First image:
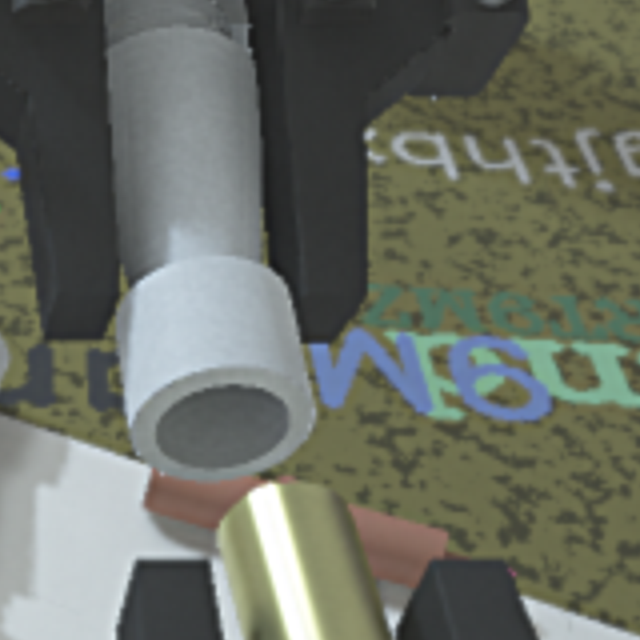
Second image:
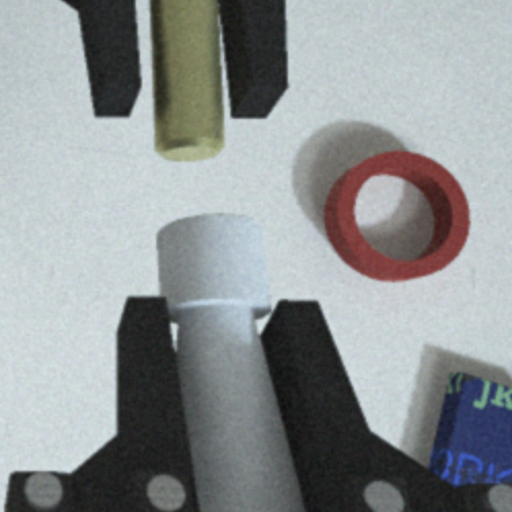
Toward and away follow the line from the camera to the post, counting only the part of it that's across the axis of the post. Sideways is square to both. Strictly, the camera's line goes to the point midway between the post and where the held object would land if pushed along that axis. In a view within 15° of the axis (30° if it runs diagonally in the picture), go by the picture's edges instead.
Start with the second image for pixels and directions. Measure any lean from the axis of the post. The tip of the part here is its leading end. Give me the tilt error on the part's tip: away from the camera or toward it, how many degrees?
Away from the camera, 9°
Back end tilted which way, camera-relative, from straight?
Toward the camera.
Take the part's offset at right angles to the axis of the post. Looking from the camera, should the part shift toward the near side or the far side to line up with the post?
Near side
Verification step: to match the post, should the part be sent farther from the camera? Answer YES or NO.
NO
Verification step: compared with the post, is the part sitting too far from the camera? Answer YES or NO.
YES
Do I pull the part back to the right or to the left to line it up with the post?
left
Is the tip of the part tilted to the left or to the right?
The tip is tilted to the left.
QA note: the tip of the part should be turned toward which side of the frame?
Right
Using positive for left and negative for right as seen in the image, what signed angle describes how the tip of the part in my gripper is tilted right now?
2°
